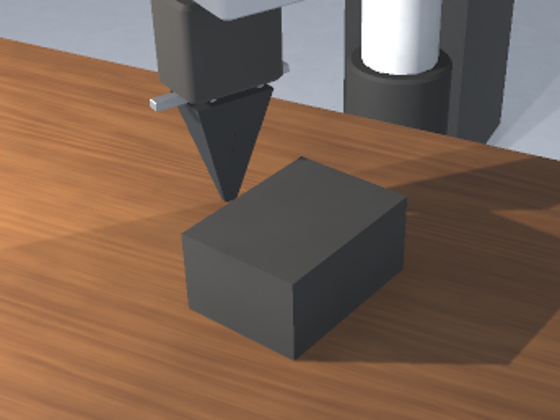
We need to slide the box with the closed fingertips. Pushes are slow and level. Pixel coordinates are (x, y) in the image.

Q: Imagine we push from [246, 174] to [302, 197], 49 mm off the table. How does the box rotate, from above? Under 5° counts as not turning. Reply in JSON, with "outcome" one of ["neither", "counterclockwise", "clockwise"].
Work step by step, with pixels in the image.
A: In the image, it goes mostly right.
The center of mass is at [298, 252]. Projected to the push's height, it's at [297, 222].
The push's line passes above the center of mass.
Pushing right, above the center of mass, turns it clockwise.
Answer: {"outcome": "clockwise"}
